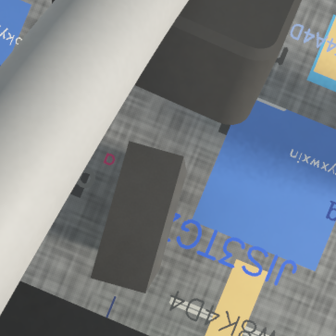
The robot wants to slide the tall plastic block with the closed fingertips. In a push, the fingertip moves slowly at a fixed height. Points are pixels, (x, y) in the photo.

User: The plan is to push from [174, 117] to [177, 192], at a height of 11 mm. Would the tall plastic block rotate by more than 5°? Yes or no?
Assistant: Yes
